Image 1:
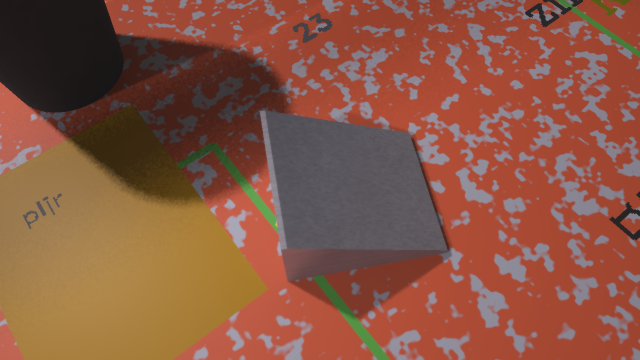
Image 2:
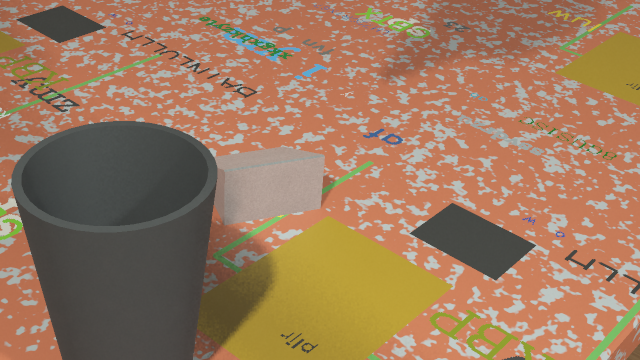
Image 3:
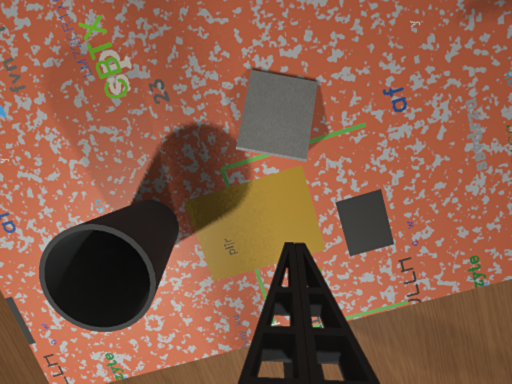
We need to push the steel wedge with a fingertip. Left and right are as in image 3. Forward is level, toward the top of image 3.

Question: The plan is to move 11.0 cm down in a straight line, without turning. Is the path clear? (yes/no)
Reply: yes
